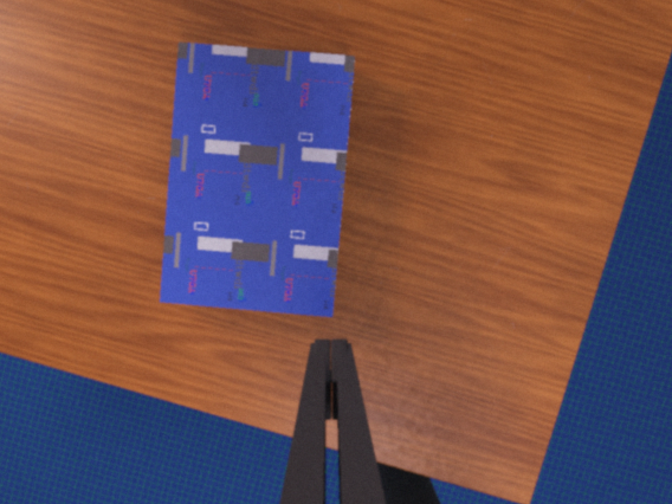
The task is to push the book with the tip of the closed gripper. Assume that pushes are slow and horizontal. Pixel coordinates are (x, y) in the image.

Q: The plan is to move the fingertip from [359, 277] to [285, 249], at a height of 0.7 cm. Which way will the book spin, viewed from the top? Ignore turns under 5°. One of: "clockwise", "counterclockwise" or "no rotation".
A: clockwise
